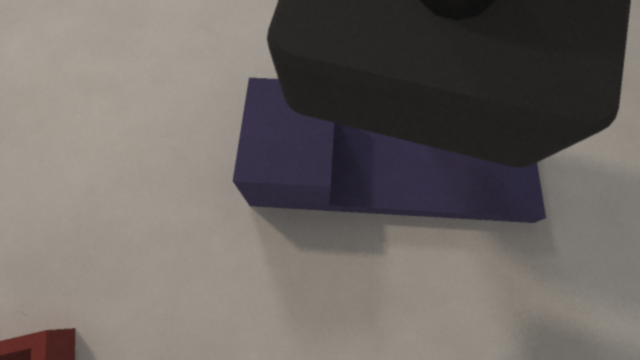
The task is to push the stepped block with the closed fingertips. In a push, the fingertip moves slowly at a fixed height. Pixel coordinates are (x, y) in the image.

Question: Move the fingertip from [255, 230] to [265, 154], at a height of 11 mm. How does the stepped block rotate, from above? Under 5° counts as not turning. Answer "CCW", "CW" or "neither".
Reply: CW
